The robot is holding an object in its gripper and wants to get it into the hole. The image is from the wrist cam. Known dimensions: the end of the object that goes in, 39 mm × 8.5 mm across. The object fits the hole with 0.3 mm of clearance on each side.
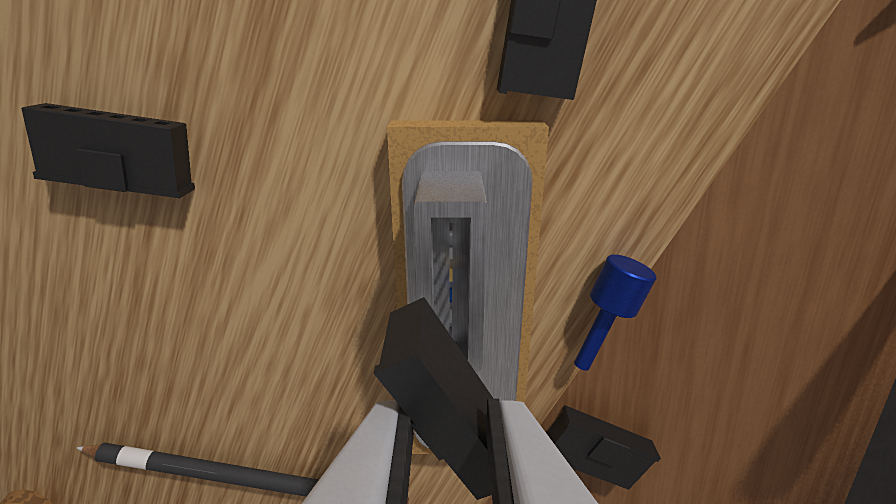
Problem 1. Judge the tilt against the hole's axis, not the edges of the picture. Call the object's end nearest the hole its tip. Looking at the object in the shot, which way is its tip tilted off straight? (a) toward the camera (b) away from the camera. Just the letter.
a

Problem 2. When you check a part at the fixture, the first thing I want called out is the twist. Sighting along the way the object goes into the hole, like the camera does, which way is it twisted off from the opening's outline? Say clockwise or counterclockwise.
counterclockwise

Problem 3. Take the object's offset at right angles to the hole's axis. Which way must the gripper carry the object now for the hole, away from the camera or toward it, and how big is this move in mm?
Toward the camera, 12 mm.

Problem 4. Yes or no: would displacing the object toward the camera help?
Yes

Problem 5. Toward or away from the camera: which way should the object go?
Toward the camera

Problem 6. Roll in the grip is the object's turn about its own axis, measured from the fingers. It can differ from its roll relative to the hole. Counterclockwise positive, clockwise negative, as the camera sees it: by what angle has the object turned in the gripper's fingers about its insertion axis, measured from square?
29°

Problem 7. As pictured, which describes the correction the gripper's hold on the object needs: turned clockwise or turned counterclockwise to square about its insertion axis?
It needs to be turned clockwise.
